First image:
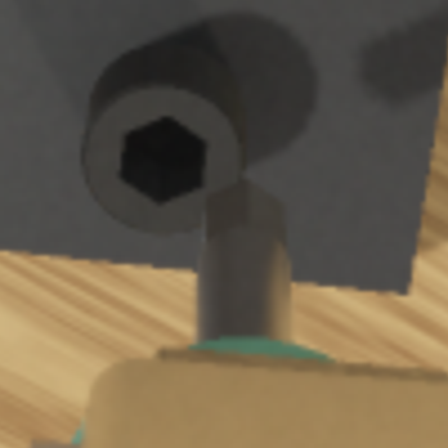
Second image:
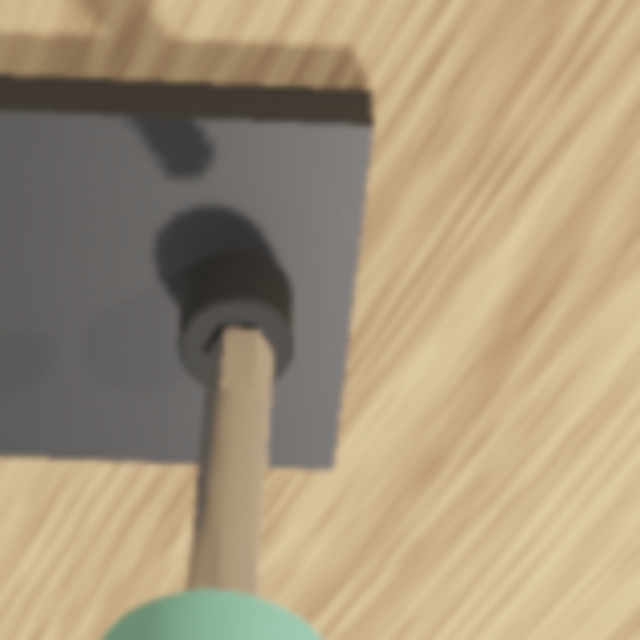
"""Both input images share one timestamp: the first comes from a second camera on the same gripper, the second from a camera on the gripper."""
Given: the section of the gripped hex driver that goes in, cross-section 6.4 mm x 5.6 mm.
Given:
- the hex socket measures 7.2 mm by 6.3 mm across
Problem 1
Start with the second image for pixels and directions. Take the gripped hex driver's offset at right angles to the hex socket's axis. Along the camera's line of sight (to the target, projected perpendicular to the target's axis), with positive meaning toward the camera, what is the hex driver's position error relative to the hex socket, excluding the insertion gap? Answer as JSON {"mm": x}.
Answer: {"mm": 6.0}
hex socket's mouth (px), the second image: (236, 349)
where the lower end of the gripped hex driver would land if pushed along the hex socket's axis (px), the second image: (242, 300)
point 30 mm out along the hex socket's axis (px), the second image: (231, 542)
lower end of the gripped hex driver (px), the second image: (241, 350)

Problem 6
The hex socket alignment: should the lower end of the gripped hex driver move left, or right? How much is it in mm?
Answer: left, 0.6 mm
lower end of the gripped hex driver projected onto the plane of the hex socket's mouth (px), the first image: (243, 174)
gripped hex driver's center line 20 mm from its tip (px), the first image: (243, 329)
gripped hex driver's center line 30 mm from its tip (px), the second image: (224, 555)
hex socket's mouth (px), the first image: (163, 160)
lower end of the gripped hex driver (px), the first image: (243, 218)
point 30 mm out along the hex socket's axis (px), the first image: (149, 335)

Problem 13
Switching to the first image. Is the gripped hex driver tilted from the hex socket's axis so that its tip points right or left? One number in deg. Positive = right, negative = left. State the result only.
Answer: -0.1
